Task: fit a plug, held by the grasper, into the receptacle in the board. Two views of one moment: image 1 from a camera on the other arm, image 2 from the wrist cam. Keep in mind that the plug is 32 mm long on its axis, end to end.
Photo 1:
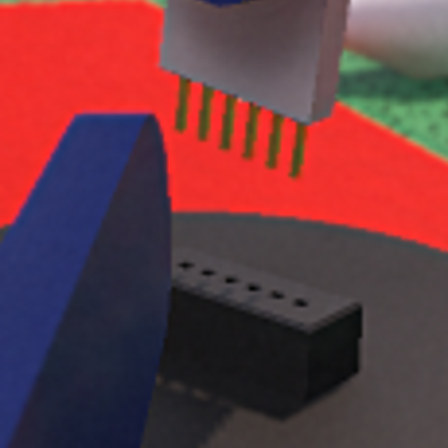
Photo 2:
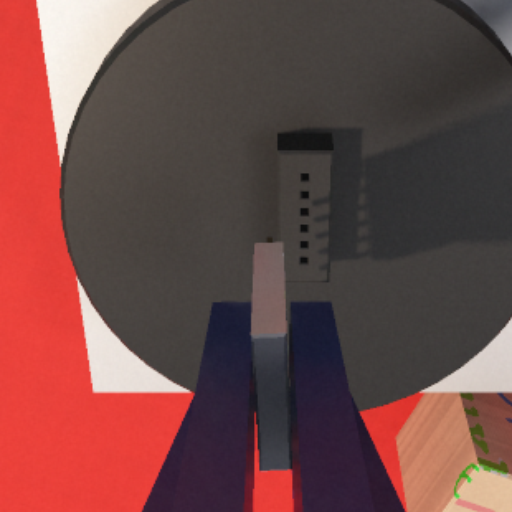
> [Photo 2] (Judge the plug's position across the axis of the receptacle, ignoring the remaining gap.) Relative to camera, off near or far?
Far
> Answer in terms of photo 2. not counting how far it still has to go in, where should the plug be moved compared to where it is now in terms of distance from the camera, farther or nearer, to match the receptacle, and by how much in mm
nearer, 5 mm
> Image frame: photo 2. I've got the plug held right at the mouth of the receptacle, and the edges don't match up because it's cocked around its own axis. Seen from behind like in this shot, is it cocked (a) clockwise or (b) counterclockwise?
b
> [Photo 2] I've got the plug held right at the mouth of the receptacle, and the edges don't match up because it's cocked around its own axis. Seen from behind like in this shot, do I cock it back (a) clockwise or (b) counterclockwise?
a
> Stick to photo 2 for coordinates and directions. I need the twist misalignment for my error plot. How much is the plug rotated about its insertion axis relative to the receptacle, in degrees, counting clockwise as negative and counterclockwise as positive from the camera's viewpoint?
2°
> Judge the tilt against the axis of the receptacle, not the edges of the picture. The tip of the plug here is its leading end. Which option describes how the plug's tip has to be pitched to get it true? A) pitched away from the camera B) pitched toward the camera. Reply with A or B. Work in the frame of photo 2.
B
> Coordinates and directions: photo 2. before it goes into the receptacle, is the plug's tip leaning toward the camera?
no
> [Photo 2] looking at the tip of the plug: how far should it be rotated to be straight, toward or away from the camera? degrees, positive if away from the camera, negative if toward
-7°
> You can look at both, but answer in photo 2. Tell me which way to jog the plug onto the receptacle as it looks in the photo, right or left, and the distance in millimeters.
Right, 5 millimeters
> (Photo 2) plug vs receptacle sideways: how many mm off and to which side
5 mm, left
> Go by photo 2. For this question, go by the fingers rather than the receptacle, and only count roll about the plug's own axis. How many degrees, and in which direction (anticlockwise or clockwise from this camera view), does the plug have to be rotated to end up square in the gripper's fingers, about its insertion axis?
2°, clockwise
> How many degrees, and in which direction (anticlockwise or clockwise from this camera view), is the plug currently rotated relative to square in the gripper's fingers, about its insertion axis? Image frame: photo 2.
2°, anticlockwise
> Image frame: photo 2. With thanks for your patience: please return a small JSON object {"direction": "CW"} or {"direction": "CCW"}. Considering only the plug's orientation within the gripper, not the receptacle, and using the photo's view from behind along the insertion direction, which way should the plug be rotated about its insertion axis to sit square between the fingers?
{"direction": "CW"}
